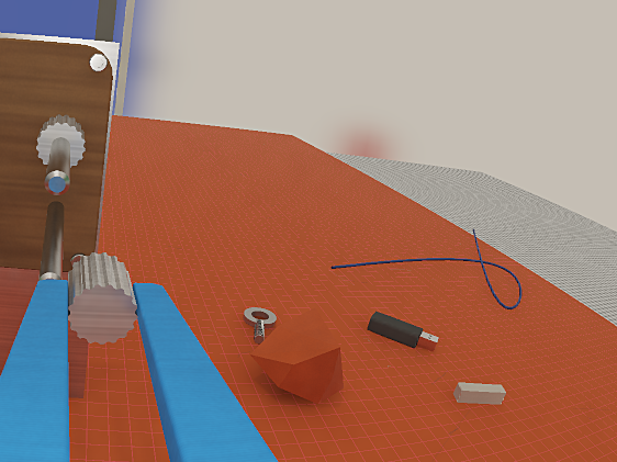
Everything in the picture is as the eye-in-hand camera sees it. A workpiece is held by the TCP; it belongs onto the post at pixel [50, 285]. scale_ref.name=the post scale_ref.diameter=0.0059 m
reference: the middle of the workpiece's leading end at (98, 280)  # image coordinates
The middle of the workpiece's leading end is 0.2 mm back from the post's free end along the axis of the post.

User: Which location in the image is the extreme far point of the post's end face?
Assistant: (50, 291)
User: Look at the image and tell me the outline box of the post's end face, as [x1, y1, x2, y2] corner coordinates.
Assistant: [42, 278, 57, 291]
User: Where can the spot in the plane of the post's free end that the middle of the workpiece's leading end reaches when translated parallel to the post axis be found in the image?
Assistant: (98, 279)
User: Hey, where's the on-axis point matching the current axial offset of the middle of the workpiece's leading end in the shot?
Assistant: (50, 285)
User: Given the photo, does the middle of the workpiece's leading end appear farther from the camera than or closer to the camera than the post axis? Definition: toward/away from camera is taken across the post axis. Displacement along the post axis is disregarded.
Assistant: closer
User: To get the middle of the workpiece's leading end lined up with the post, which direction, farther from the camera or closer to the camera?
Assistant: farther
